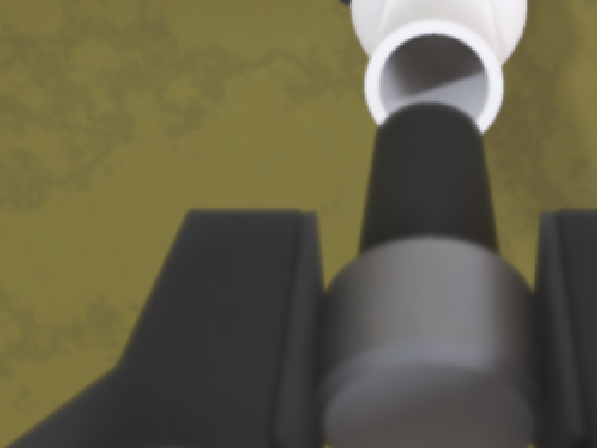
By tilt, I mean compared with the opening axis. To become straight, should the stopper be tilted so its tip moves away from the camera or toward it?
It should be tilted so its tip moves away from the camera.

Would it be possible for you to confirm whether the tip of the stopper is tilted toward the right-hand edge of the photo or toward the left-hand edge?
It is tilted toward the left-hand edge.

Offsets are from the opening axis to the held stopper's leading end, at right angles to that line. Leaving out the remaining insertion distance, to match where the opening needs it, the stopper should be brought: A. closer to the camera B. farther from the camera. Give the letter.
A
